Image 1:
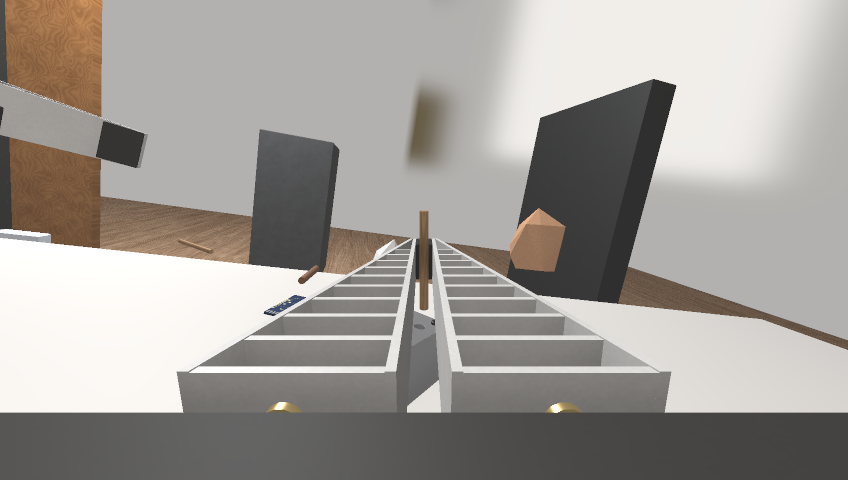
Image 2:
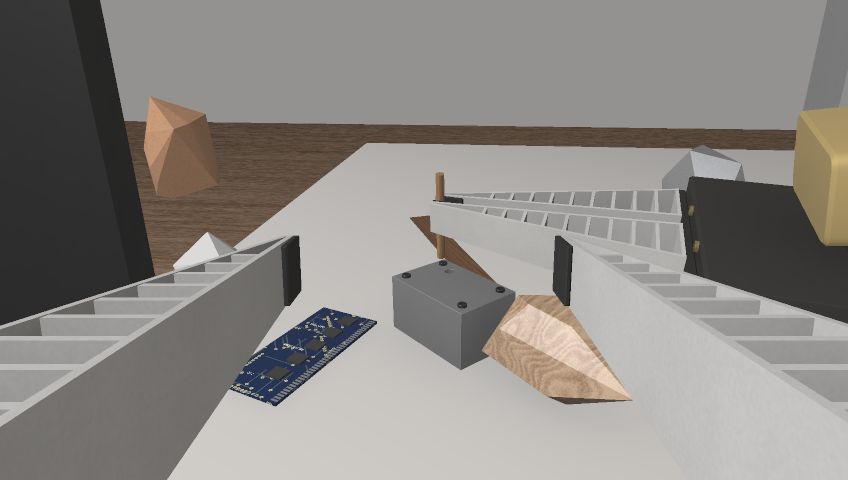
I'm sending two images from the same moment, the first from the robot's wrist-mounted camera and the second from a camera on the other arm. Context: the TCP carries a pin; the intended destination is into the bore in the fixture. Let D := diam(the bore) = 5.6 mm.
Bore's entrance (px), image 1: (419, 326)
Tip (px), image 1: (423, 308)
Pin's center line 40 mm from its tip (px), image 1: (423, 229)
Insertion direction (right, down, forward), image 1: [-0.16, 0.97, 0.16]
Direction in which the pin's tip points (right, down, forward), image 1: [0.00, 0.98, 0.20]
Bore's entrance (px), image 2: (449, 271)
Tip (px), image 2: (441, 256)
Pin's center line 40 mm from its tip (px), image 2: (440, 190)
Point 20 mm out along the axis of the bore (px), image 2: (449, 236)
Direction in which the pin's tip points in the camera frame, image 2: [0.02, 0.86, 0.50]
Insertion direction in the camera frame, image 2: [0.01, 0.94, 0.35]
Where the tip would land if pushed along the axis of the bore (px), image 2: (441, 269)
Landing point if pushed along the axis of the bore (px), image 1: (421, 322)

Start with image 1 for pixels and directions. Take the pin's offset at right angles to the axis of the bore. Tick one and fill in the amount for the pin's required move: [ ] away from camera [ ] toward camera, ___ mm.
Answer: Toward camera, 5.2 mm

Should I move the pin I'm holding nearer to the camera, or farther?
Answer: I should move it nearer.

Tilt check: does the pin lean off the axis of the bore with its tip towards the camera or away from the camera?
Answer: Away

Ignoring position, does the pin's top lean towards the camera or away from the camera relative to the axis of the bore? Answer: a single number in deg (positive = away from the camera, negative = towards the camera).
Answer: -3.0

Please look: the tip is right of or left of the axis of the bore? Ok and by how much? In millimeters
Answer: Right, 0.5 mm

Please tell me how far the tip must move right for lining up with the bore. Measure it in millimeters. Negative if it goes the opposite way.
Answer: -0.5

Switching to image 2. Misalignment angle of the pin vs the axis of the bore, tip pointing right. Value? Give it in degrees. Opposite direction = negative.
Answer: 0.4
